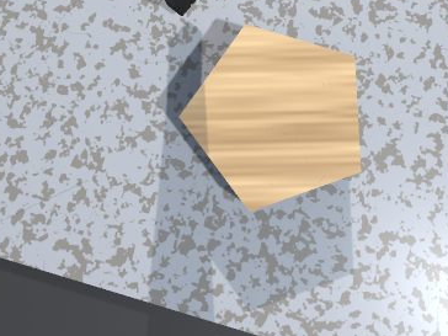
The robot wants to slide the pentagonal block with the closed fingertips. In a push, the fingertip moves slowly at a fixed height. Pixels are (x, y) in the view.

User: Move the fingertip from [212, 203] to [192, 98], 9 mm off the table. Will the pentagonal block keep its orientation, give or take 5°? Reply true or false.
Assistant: false
